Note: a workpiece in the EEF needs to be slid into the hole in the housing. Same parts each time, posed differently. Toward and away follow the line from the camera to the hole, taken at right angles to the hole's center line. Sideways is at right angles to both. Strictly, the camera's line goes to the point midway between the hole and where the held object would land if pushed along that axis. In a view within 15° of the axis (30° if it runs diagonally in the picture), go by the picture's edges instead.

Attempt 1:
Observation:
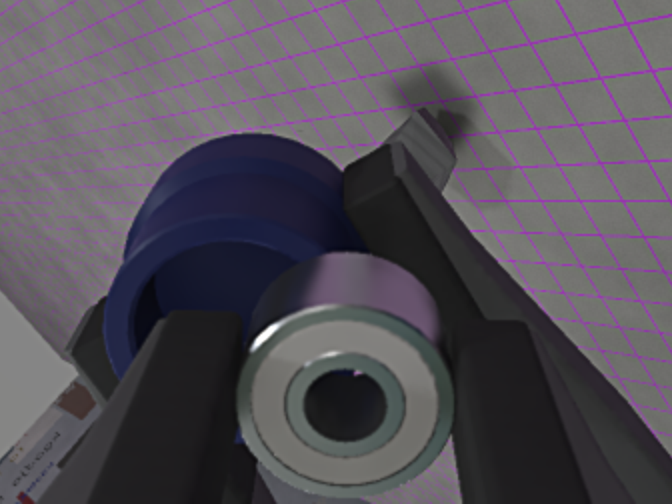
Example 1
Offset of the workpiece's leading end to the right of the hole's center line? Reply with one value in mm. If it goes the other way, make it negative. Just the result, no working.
13.8

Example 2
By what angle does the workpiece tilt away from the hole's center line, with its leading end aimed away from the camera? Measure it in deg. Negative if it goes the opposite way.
1

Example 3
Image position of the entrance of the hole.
[232, 334]

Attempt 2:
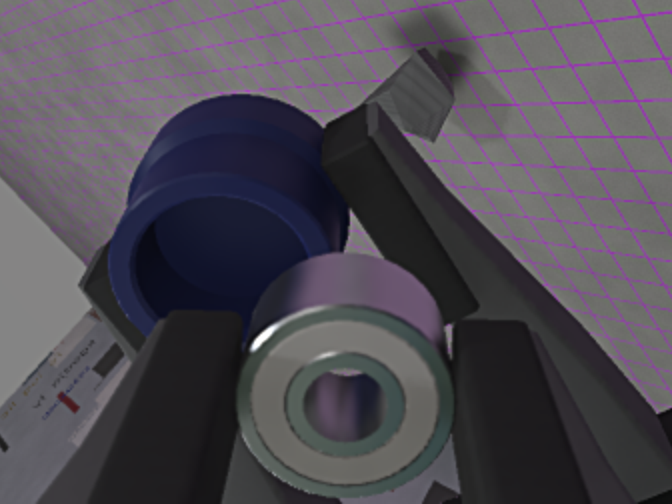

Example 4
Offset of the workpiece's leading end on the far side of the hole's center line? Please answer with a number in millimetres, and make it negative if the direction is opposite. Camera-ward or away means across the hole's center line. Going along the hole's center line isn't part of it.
-2.8

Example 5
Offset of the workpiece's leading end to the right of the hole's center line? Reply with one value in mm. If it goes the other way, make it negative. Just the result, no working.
17.2

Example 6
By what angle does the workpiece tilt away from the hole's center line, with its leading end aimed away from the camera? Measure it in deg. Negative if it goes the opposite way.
7

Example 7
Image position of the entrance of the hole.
[222, 275]

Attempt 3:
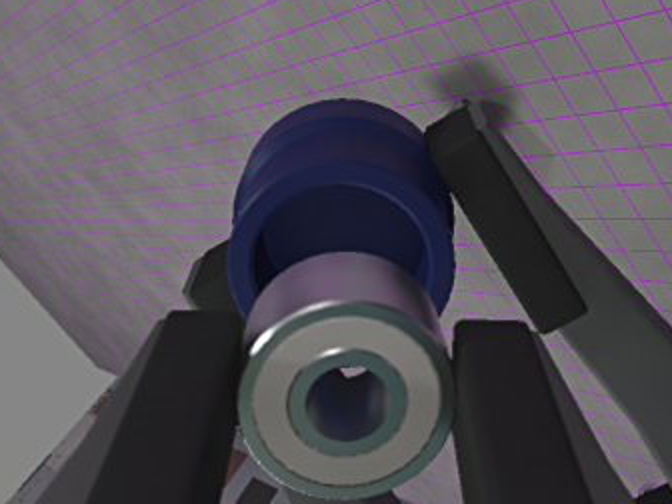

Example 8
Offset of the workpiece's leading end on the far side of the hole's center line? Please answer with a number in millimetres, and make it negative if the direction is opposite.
2.3

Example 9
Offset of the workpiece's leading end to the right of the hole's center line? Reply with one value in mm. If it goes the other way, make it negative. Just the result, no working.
0.8

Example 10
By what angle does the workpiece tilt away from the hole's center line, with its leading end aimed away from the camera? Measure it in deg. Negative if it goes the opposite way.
2

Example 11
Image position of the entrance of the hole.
[340, 268]

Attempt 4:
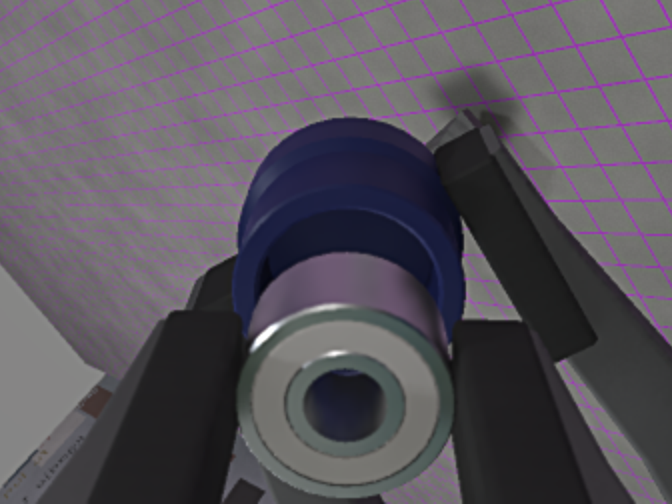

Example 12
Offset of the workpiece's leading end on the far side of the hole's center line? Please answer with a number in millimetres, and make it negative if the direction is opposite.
0.0

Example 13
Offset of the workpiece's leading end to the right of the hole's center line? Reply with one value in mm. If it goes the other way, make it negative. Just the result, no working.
0.0

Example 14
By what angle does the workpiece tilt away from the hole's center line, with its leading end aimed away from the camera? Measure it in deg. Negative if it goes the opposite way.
0

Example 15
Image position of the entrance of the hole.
[348, 294]

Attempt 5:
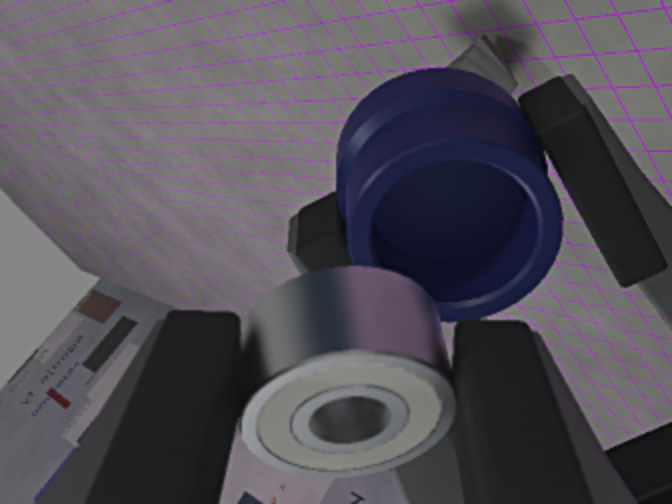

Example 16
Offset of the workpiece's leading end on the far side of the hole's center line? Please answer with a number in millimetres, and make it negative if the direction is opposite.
-2.5

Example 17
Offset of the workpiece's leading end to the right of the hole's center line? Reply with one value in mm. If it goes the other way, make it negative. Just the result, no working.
-16.8

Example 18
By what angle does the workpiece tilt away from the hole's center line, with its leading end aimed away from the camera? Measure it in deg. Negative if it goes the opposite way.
-13

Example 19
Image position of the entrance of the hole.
[456, 236]

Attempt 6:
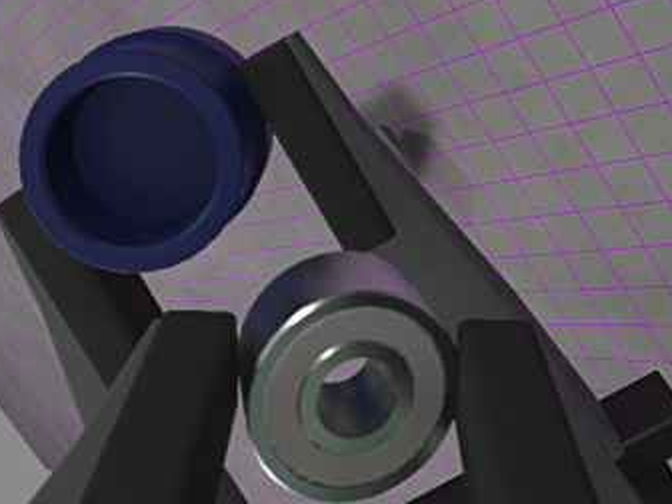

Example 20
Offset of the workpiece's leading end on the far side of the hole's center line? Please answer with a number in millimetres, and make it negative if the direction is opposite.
4.5

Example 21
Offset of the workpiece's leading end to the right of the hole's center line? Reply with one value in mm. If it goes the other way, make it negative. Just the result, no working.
34.0

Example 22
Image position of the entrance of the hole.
[130, 163]

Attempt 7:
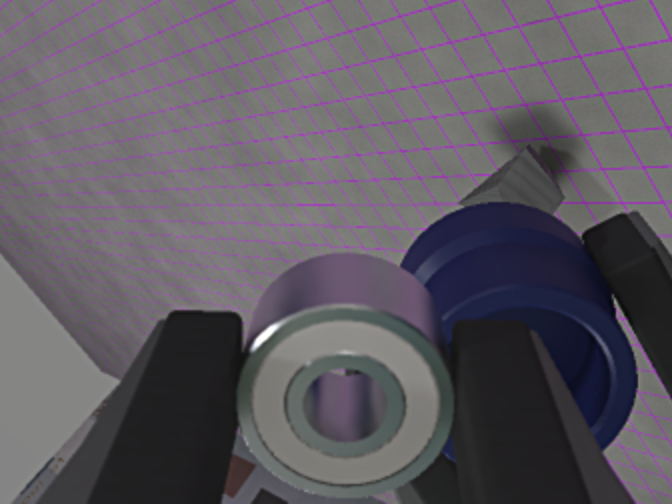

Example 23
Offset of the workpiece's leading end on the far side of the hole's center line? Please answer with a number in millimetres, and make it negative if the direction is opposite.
-18.9

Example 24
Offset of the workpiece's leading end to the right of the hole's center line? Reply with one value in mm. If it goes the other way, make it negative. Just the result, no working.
-21.8

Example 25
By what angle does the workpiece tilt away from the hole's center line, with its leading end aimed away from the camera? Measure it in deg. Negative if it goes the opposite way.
0

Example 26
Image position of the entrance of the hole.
[524, 387]

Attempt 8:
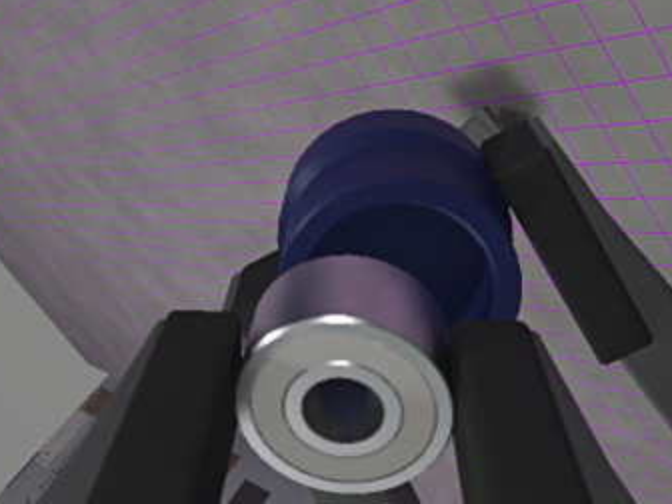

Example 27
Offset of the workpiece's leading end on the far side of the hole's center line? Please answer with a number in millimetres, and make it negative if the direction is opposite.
2.0

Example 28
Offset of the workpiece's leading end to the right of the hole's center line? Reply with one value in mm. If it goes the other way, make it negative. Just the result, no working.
-6.3

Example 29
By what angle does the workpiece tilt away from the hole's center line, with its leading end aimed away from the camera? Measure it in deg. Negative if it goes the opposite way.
-6

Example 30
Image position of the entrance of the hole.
[399, 292]
